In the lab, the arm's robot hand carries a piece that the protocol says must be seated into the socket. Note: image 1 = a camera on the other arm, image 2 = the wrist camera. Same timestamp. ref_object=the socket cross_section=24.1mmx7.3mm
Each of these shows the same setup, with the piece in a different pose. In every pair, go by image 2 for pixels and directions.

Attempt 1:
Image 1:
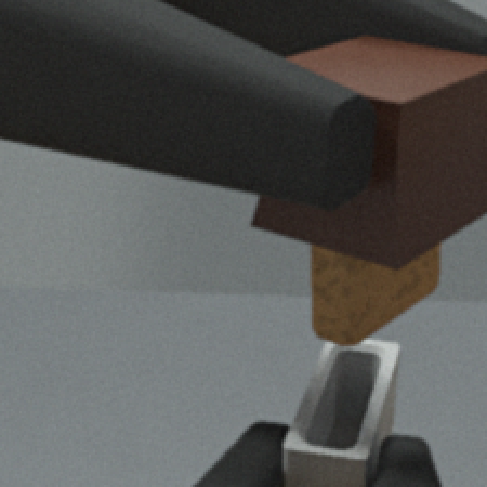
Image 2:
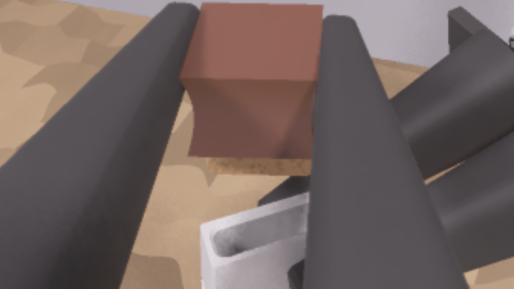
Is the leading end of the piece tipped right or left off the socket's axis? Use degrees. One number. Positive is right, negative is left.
+3
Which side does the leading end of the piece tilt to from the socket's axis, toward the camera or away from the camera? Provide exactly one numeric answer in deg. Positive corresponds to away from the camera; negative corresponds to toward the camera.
+4
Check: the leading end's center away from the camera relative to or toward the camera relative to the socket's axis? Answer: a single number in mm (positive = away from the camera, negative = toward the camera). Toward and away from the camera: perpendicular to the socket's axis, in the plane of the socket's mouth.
+4
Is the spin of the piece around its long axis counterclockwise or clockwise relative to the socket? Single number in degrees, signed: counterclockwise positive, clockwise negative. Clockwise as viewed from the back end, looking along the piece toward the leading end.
-24
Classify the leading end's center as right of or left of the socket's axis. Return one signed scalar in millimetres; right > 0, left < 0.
-2
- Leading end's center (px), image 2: x=262, y=162

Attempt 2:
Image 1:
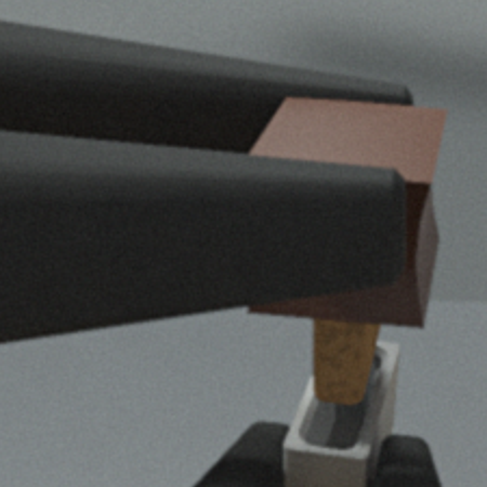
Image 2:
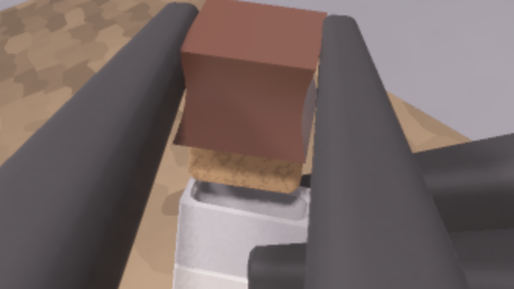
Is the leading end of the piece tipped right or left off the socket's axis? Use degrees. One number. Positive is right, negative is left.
+1
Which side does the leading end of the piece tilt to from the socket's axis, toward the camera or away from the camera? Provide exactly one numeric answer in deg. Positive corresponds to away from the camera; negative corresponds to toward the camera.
+1
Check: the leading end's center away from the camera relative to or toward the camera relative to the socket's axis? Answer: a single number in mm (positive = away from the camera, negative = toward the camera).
0
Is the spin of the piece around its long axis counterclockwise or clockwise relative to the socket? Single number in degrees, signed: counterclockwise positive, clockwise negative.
+3
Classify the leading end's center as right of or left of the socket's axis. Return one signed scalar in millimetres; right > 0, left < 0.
-2
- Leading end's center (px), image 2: x=245, y=175
